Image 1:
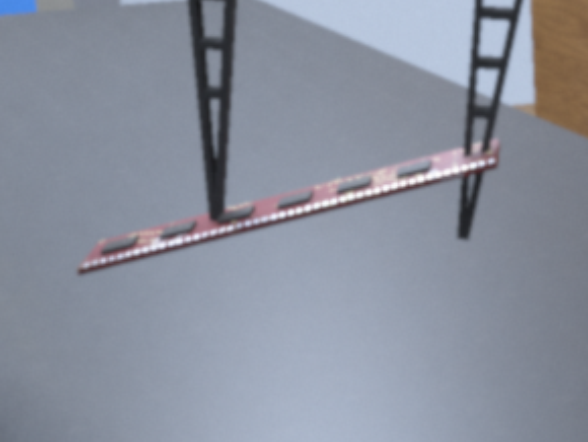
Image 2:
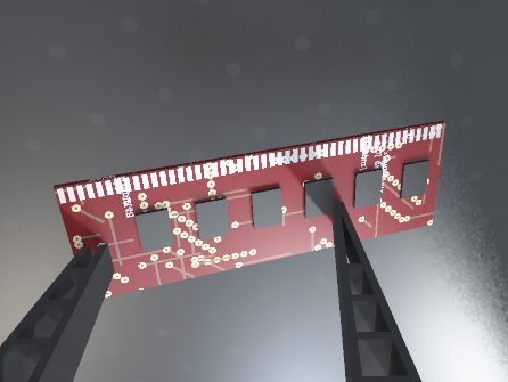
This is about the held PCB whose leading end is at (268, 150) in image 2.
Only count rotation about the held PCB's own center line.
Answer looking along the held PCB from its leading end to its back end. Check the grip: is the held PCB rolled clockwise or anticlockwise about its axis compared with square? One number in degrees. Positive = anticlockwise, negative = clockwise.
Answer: 18.9
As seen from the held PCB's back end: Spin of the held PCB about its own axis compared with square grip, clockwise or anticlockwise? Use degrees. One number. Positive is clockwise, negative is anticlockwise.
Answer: 18.9
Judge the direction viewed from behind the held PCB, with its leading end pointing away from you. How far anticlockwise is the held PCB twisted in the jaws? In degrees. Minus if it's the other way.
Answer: -18.9
